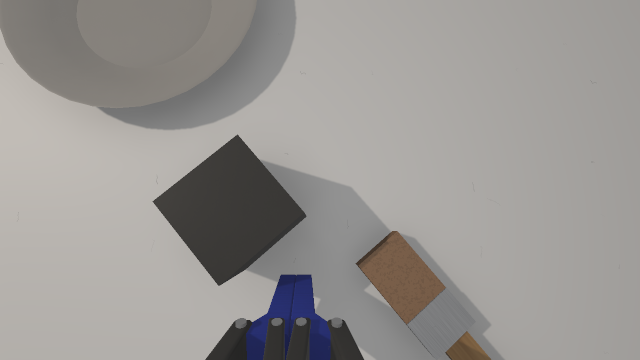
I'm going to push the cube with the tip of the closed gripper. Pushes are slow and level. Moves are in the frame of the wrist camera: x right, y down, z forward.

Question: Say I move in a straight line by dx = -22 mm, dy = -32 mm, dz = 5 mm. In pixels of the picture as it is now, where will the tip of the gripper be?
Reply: [260, 236]

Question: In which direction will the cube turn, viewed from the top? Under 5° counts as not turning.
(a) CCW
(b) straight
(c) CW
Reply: b
